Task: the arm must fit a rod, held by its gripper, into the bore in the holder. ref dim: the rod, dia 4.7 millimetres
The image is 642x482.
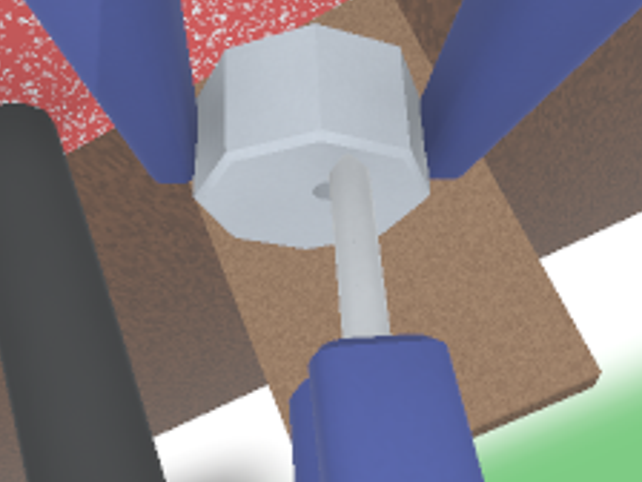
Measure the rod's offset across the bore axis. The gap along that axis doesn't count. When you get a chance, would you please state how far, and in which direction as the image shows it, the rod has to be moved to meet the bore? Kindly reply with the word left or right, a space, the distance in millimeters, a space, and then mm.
left 2.0 mm
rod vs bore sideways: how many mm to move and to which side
2.0 mm, left
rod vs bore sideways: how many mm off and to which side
2.0 mm, right
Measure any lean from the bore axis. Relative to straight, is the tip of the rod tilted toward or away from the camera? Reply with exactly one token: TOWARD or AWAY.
AWAY
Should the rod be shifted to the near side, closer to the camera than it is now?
No
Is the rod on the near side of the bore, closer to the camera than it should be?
Yes
